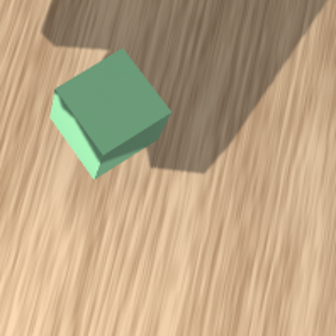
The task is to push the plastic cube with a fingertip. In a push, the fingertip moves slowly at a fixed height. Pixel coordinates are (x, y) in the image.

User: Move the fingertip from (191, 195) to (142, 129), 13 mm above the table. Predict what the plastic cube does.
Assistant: It slides, and turns counterclockwise by about 15° (seen from above).
